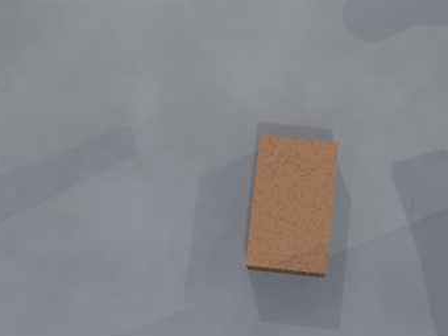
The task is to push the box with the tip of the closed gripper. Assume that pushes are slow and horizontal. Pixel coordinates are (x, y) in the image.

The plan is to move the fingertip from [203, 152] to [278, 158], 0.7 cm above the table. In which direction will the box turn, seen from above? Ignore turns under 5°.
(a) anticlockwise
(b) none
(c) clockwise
c
